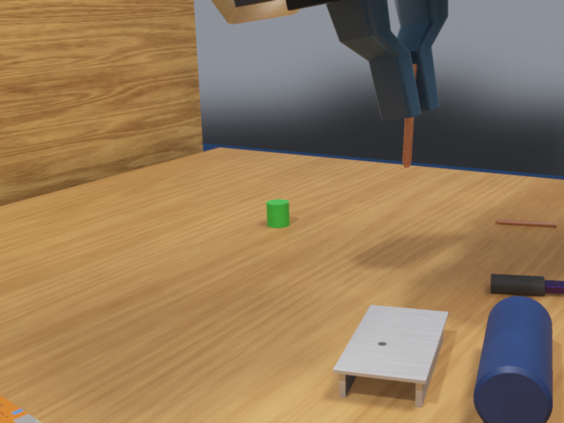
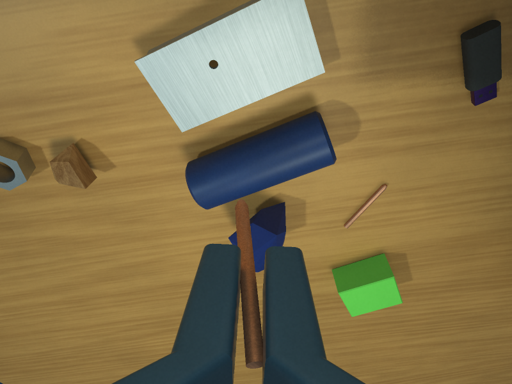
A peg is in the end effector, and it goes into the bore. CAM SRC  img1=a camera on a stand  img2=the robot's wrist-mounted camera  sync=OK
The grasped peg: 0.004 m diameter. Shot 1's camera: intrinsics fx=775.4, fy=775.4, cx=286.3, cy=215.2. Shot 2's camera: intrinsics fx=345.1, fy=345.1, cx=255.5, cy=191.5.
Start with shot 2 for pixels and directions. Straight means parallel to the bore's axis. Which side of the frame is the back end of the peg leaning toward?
Right
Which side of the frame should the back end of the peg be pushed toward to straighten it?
Left
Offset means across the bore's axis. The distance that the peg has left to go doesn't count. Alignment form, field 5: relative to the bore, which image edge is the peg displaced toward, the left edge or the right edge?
Right edge
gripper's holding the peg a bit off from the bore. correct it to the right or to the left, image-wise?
to the left
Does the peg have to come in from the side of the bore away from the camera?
Yes
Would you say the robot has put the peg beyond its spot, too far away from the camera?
Yes
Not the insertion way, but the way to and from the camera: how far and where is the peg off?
7 mm too far from the camera
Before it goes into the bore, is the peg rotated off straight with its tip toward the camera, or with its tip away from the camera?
It's rotated with its tip toward the camera.
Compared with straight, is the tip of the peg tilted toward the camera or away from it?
The tip is tilted 2° toward the camera.
